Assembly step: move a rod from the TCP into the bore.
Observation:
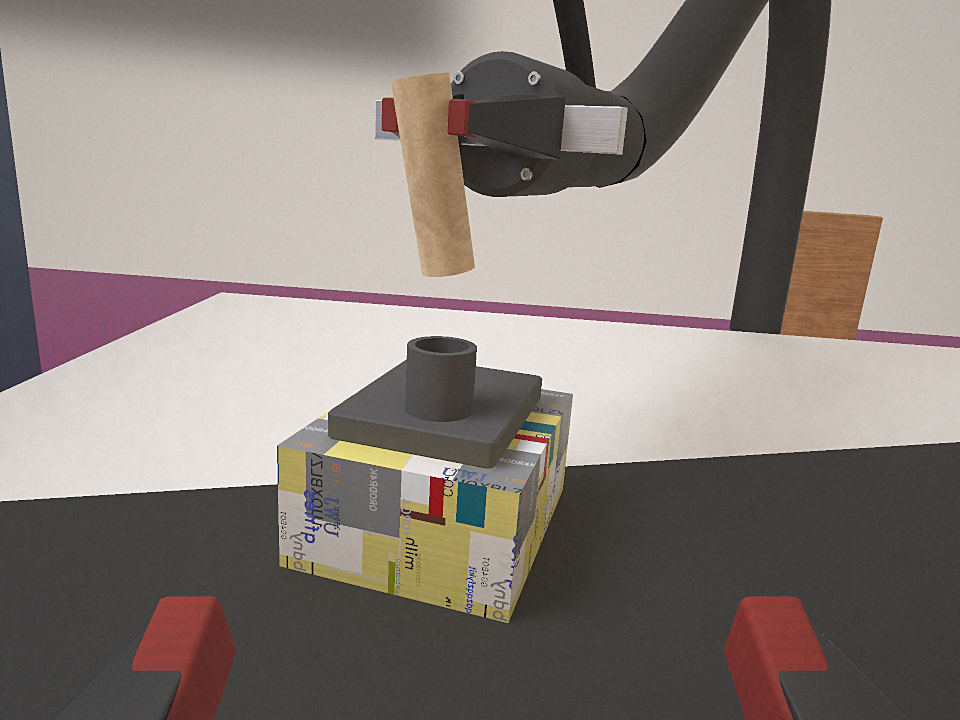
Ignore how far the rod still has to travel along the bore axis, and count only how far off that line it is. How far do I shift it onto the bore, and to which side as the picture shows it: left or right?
0.9 mm to the left
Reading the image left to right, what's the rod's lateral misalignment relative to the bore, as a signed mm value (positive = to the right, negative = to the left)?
+0.9 mm
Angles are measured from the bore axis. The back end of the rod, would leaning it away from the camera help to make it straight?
Yes
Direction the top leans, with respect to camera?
Toward the camera.
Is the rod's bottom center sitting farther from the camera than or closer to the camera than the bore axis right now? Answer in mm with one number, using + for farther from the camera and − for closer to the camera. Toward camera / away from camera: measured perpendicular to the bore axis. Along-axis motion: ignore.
1.3
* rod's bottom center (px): x=448, y=269
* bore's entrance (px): x=442, y=345
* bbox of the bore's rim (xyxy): [415, 338, 469, 353]
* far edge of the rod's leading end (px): x=448, y=263
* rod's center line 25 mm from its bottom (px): x=438, y=202
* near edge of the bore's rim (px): x=441, y=352
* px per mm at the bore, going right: 2.6
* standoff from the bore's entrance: 29.1 mm
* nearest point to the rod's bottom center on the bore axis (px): x=445, y=270
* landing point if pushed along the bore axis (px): x=444, y=344
